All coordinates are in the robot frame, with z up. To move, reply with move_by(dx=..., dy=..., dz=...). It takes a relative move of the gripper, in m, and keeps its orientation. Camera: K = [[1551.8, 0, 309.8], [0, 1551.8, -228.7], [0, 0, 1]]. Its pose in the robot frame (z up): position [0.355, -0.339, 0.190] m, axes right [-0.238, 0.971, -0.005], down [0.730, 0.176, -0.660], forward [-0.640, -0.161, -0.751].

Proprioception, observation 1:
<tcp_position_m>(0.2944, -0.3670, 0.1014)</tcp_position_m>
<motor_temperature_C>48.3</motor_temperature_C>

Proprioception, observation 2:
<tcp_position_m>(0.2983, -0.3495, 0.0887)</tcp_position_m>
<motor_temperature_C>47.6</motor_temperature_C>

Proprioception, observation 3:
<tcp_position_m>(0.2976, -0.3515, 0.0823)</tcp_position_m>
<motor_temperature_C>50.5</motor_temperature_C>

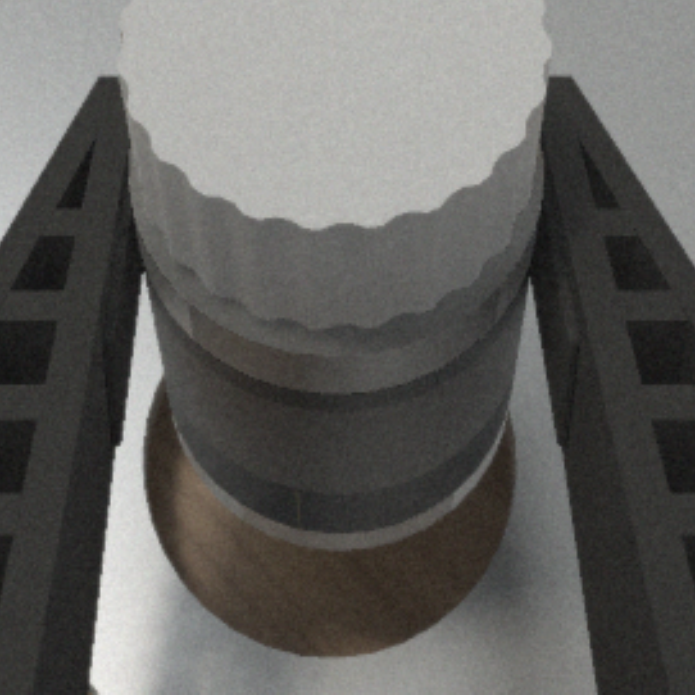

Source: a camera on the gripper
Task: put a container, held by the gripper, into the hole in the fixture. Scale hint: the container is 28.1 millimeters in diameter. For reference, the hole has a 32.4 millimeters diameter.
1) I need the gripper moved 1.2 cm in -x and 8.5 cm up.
move_by(dx=-0.0120, dy=0.0000, dz=0.0850)
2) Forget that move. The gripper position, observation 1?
(0.2944, -0.3670, 0.1014)
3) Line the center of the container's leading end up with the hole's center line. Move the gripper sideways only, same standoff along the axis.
move_by(dx=0.0027, dy=-0.0002, dz=0.0000)
